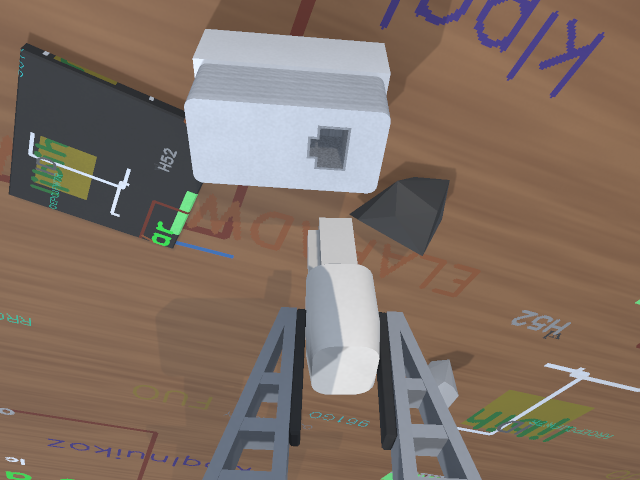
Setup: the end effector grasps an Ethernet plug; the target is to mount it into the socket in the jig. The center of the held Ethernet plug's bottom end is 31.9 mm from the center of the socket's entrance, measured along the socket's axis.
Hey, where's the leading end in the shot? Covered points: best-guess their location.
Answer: [333, 238]
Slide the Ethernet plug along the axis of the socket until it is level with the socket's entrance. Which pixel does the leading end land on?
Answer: [332, 149]
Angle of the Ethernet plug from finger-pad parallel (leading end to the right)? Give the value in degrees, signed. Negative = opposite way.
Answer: -3
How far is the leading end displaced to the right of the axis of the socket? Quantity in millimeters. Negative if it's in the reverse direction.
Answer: 0
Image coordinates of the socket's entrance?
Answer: [332, 149]
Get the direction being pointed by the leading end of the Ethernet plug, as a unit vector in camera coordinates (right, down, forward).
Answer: [-0.03, -0.66, 0.75]
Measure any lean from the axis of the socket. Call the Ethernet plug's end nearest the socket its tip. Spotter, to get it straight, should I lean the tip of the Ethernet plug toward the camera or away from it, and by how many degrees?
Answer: Toward the camera, 4°
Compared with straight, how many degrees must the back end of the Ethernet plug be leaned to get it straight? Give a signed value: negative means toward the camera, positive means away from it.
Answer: +4°
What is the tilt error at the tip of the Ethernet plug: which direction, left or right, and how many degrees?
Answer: Left, 2°
